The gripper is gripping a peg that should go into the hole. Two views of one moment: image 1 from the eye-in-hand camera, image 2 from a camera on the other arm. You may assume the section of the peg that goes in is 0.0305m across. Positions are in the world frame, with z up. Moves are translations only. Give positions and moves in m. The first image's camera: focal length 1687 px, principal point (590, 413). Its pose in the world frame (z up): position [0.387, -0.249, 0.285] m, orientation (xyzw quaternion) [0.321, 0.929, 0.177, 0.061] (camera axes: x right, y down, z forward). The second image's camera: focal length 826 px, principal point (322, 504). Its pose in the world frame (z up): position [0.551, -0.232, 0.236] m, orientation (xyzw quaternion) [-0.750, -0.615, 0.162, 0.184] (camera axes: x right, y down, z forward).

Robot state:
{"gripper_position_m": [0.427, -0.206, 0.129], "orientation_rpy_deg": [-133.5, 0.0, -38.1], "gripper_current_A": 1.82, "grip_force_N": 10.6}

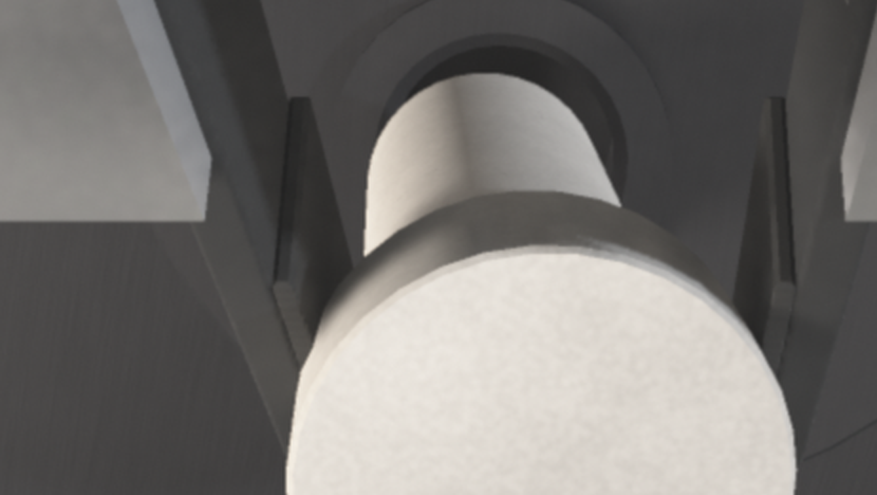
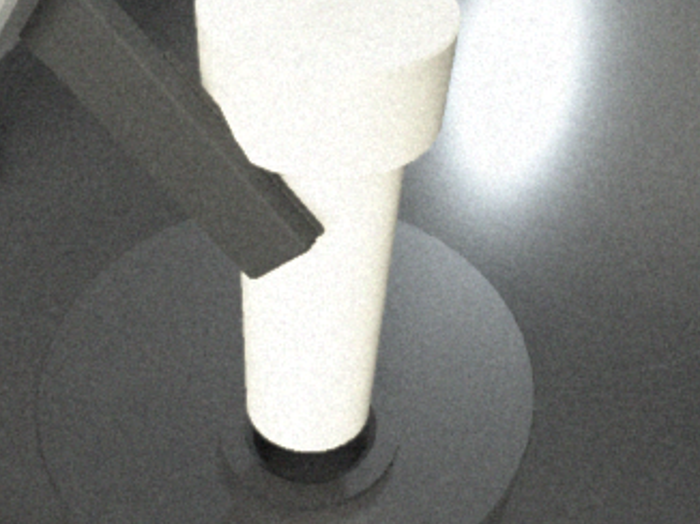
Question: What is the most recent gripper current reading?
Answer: 1.82 A
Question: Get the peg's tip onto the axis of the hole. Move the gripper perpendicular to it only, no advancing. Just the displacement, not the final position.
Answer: [-0.002, 0.000, 0.000]
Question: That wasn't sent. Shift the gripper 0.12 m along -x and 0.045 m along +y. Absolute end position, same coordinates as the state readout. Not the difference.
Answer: [0.307, -0.161, 0.129]
